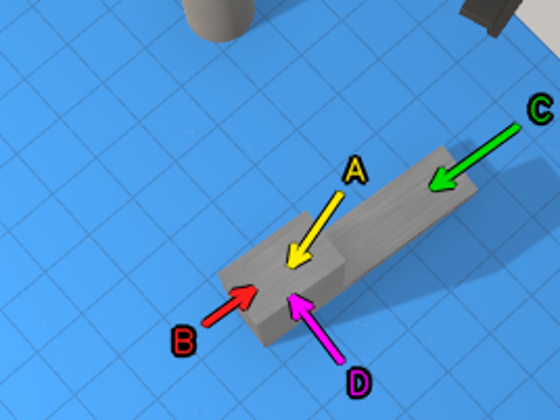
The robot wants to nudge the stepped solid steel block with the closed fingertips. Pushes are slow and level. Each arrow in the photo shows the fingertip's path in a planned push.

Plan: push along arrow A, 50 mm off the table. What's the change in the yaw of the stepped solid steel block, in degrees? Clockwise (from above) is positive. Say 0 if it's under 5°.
-14
